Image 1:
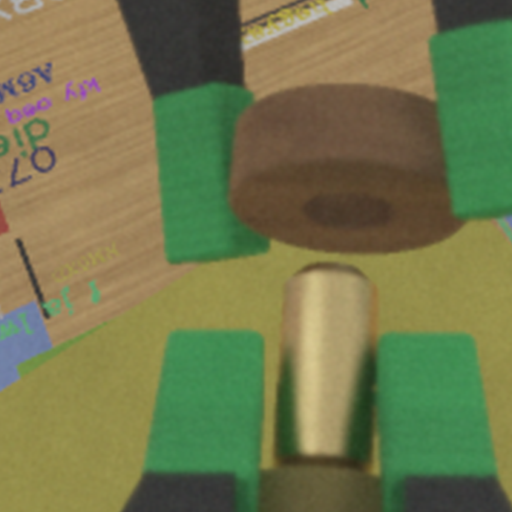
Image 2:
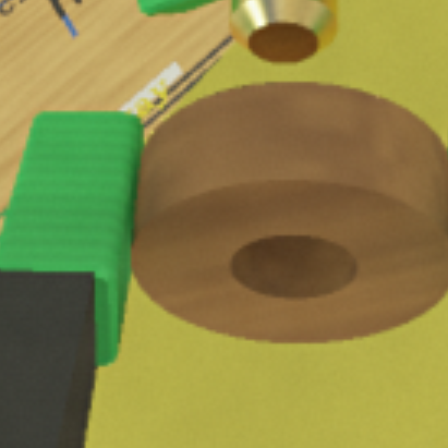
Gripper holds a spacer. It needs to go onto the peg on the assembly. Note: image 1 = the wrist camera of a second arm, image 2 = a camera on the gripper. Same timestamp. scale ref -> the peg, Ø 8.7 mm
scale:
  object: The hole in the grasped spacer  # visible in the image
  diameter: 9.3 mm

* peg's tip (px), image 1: (331, 272)
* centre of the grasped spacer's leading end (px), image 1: (349, 211)
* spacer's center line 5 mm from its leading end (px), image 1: (351, 164)
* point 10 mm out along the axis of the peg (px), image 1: (336, 171)
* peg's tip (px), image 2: (283, 43)
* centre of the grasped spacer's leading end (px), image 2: (295, 168)
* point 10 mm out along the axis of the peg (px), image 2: (280, 158)
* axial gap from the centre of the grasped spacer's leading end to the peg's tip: 8 mm
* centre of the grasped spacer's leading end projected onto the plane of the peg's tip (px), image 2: (297, 79)
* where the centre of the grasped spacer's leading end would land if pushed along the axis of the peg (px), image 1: (345, 291)
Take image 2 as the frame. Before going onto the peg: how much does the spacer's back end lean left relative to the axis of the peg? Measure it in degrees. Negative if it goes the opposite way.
0
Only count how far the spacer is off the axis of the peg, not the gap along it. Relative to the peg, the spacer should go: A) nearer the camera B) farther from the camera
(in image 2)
A
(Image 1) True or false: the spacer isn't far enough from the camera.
False
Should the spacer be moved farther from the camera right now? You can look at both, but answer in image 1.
No
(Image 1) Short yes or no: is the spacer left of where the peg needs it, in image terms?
No
